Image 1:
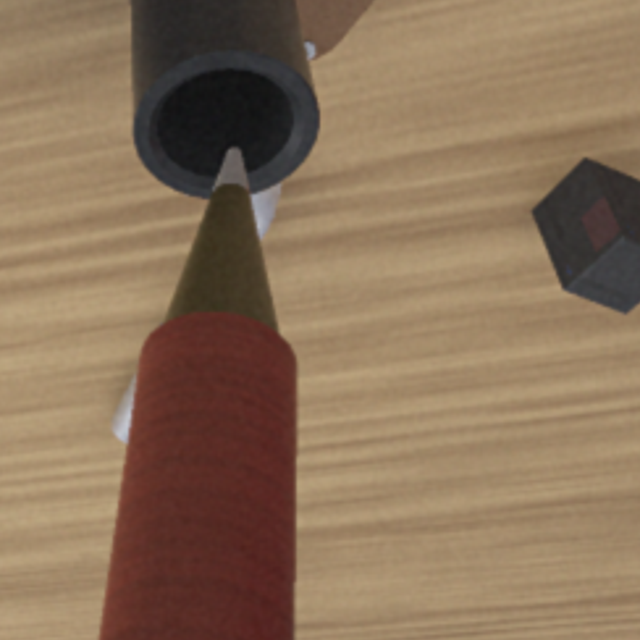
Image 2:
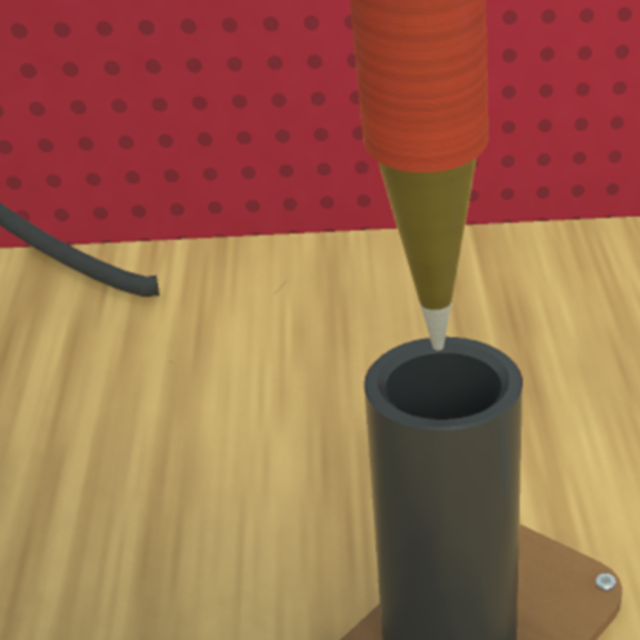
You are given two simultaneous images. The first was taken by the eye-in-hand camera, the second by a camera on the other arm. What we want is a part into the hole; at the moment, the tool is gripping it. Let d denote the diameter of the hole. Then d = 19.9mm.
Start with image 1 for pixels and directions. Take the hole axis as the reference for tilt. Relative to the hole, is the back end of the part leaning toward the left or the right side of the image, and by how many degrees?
Toward the left side, 7 degrees

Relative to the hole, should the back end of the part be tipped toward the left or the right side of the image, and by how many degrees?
Toward the right side, 7 degrees

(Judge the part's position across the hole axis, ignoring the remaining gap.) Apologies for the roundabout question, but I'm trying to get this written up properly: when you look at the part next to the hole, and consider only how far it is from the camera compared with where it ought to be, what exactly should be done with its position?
Move it farther from the camera

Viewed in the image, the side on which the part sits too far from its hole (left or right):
Right
